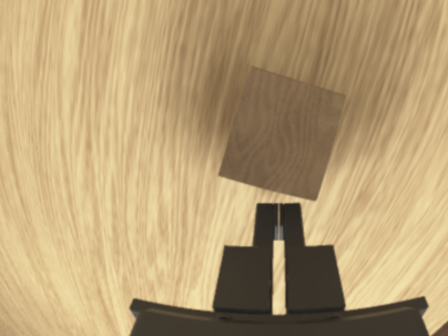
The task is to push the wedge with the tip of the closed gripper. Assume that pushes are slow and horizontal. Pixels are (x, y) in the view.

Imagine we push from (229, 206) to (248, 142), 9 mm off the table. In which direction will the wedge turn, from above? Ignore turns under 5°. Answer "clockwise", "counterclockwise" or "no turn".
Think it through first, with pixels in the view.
In the view, it goes mostly up.
The center of mass is at (279, 143).
The push's line passes left of the center of mass.
Pushing up, left of the center of mass, turns it clockwise.
Answer: clockwise
